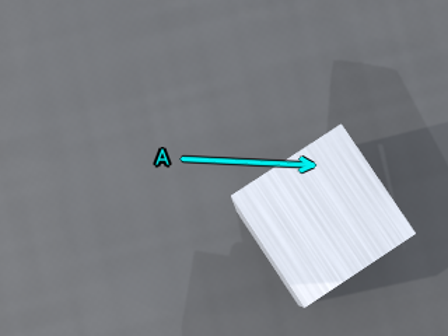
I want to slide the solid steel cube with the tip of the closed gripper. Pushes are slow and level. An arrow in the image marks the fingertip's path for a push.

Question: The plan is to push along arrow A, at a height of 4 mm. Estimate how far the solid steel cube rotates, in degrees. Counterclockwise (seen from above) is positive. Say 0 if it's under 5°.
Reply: -29
